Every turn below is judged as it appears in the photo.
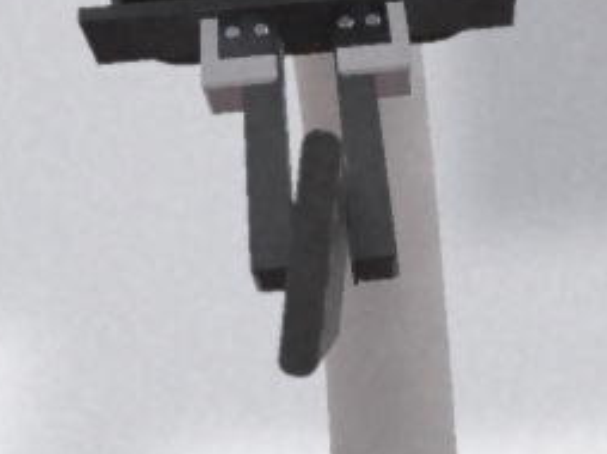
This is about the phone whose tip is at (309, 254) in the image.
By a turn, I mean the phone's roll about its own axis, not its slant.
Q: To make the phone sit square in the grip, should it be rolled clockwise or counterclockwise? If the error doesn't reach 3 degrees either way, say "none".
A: counterclockwise
